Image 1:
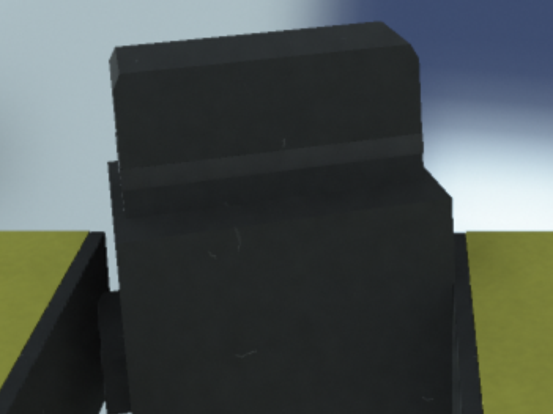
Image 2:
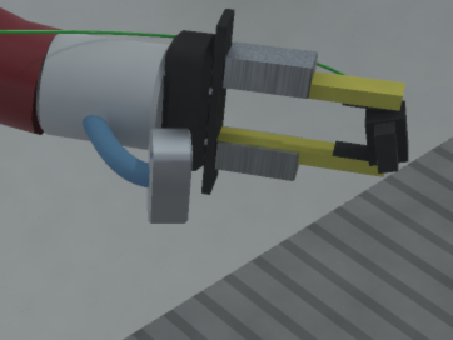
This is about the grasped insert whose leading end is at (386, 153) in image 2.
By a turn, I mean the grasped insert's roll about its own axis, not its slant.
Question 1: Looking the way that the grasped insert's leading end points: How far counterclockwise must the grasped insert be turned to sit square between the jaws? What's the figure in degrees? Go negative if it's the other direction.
15
